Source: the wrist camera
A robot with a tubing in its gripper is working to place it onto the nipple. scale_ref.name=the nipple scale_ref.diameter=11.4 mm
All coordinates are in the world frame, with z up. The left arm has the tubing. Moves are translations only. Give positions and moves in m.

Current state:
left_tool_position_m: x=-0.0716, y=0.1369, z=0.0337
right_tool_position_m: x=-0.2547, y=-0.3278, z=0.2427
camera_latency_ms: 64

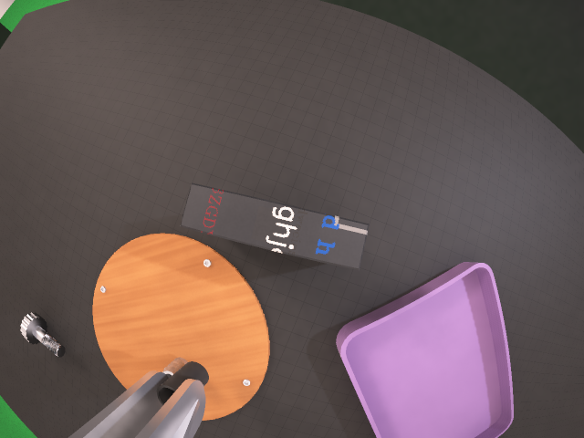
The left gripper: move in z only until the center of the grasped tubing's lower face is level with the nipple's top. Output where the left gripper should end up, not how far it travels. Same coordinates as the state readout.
x=-0.0716, y=0.1369, z=0.0327

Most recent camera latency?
64 ms
